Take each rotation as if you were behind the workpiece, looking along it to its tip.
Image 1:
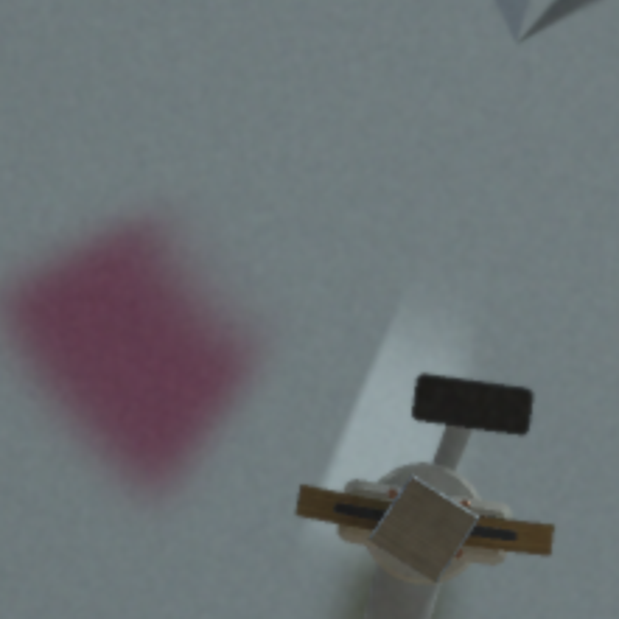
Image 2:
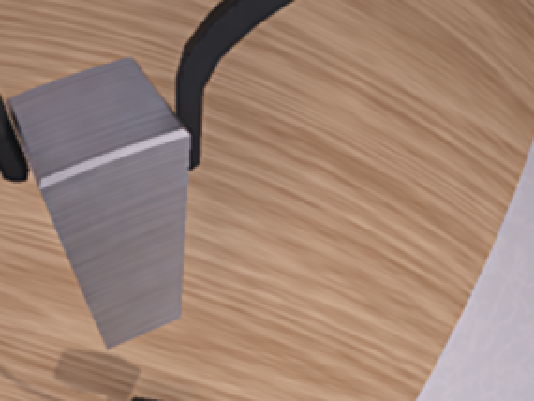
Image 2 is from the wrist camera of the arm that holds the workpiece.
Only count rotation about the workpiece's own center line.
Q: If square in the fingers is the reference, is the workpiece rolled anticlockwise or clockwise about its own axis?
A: anticlockwise

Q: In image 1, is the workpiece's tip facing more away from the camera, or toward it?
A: toward

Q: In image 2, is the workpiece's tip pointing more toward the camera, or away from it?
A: away
